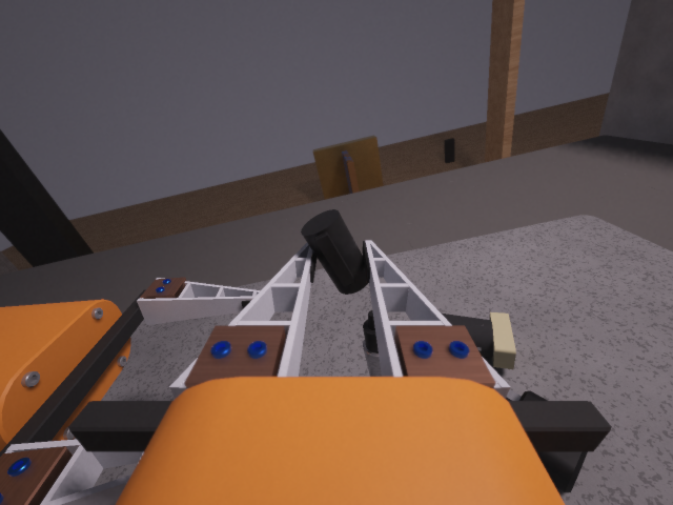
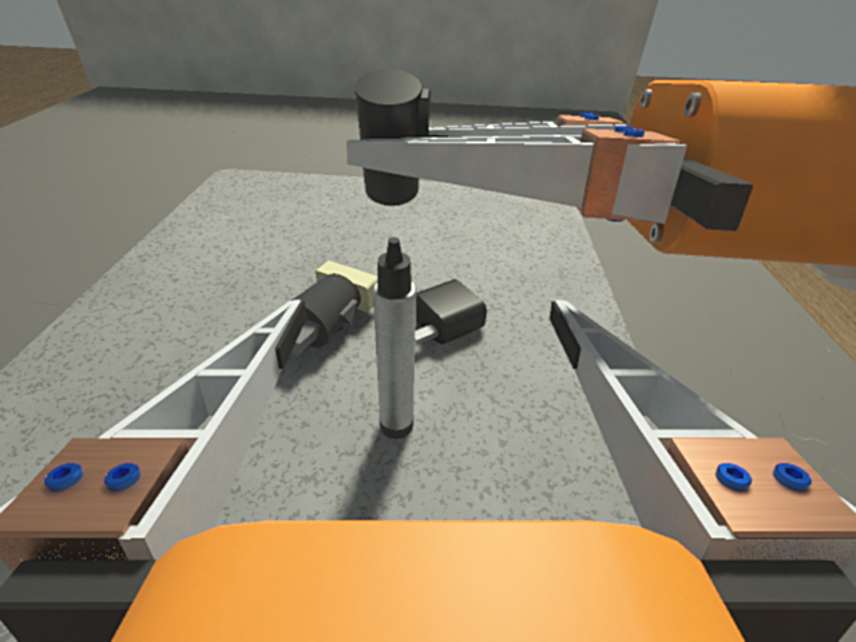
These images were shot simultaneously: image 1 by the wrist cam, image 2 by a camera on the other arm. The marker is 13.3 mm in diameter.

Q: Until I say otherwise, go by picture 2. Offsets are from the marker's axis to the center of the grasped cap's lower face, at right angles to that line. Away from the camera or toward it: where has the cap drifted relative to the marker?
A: Toward it
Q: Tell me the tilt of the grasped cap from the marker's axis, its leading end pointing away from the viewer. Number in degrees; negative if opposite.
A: 15
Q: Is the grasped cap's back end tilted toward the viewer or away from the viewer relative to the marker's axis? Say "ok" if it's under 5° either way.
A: toward
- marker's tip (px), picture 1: x=372, y=313
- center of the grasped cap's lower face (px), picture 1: x=354, y=280
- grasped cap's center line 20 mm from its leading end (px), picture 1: x=333, y=245
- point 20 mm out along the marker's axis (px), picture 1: x=365, y=279
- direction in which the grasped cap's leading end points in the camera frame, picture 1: [0.45, 0.75, 0.48]
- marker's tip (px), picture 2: x=393, y=239
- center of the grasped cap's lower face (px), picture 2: x=392, y=188
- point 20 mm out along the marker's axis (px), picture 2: x=393, y=184
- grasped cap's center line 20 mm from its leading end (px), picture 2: x=389, y=129
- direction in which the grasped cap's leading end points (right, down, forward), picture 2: [-0.03, 0.57, 0.82]
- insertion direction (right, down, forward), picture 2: [-0.04, 0.76, 0.64]
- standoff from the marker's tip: 20.8 mm
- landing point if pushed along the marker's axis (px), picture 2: x=392, y=247
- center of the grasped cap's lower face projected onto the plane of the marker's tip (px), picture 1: x=362, y=315
